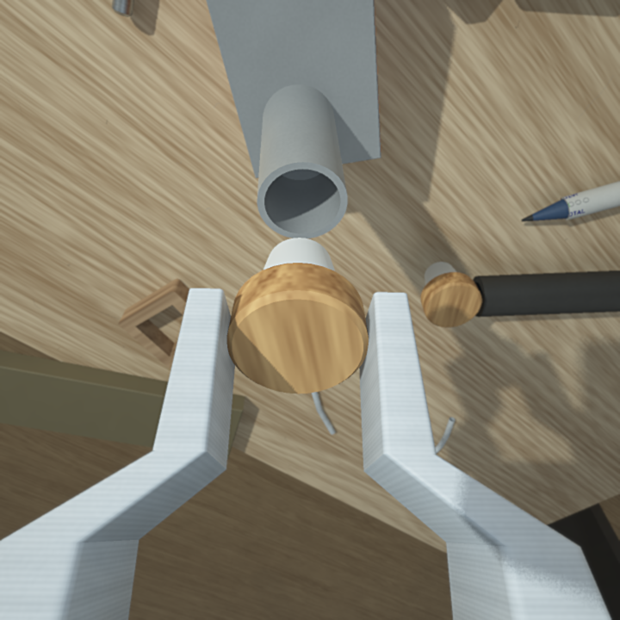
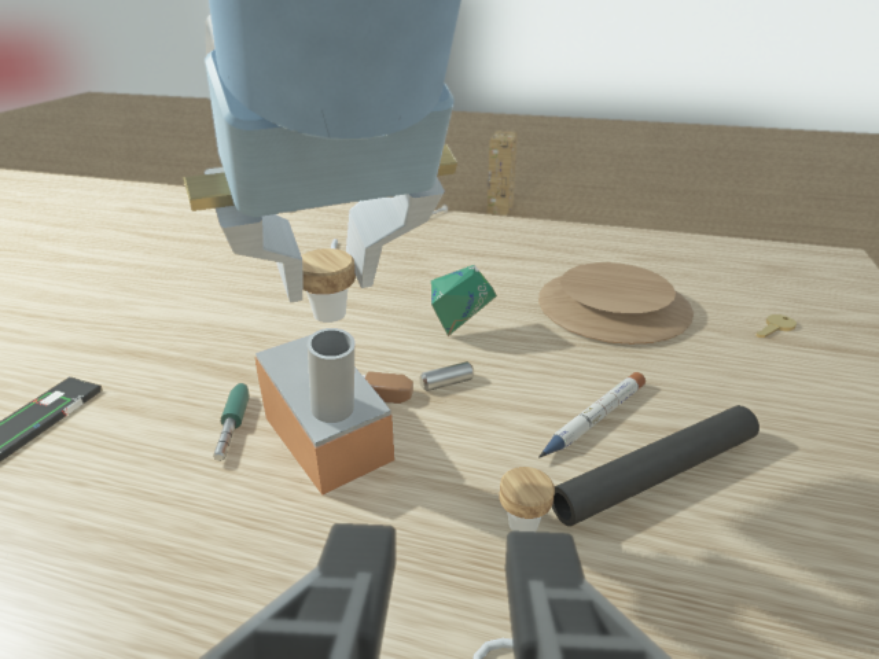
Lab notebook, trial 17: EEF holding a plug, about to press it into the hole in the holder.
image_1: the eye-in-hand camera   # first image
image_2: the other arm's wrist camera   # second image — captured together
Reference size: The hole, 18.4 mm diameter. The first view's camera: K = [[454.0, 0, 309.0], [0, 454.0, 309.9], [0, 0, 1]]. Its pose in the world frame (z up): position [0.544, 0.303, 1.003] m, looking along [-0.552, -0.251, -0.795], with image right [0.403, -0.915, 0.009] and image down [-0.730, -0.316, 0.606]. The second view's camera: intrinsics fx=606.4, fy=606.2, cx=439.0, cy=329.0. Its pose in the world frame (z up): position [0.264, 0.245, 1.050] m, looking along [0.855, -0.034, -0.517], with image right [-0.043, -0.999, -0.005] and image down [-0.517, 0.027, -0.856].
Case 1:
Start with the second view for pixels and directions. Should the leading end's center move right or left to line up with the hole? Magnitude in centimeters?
0.03 cm right
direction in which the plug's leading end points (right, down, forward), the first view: [-0.01, -0.64, 0.77]
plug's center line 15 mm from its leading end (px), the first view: [298, 309]
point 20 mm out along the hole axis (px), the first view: [305, 258]
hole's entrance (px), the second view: [331, 343]
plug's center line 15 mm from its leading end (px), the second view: [326, 284]
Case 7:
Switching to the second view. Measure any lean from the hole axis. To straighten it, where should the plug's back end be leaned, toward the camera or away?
It should be leaned toward the camera.
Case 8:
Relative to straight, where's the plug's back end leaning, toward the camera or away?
It's leaning away from the camera.
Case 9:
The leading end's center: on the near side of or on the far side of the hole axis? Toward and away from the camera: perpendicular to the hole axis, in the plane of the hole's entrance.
near side
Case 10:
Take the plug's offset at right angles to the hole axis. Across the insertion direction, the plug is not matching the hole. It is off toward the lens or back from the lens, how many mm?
Toward the lens, 2.9 mm.
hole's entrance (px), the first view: [302, 203]
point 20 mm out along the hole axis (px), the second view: [330, 308]
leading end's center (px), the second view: [330, 314]
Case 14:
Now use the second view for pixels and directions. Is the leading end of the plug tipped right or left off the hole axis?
right
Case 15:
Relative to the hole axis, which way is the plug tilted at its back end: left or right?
left
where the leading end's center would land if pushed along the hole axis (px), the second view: [330, 347]
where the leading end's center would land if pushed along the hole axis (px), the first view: [297, 212]
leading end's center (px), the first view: [299, 265]
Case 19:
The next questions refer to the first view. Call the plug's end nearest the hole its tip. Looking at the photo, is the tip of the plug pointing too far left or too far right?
It's pointing too far right.
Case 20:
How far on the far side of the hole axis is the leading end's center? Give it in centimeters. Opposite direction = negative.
0.26
